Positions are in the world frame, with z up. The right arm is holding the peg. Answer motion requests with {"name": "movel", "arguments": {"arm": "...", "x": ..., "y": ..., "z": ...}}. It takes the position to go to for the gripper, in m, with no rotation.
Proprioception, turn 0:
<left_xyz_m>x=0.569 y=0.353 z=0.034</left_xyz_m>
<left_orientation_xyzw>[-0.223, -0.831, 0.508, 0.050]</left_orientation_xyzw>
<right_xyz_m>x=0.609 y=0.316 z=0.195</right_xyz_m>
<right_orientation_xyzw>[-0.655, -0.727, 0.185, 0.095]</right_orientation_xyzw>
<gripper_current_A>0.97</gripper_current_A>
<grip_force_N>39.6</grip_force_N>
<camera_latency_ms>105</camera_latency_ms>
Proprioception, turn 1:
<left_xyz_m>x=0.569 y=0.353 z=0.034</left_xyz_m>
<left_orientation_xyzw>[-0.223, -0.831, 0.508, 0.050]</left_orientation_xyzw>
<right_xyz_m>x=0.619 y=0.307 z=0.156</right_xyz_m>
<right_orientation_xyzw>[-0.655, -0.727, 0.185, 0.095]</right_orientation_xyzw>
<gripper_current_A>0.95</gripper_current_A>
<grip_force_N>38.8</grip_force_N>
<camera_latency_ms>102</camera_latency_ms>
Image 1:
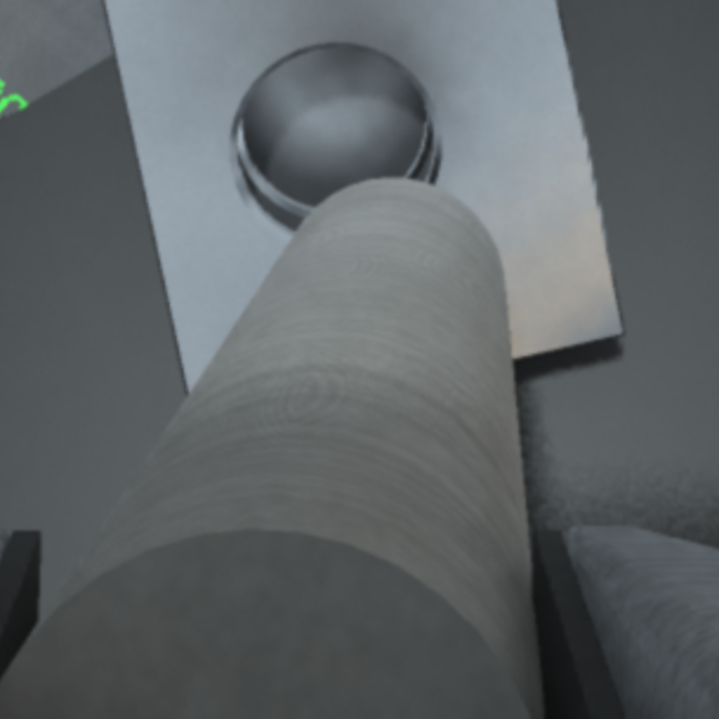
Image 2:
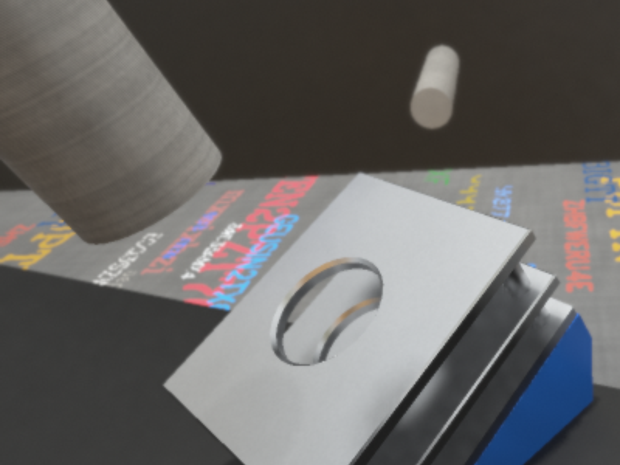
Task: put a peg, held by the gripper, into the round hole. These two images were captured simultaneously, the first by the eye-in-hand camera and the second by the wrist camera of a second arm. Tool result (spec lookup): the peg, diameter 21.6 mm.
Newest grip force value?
38.8 N
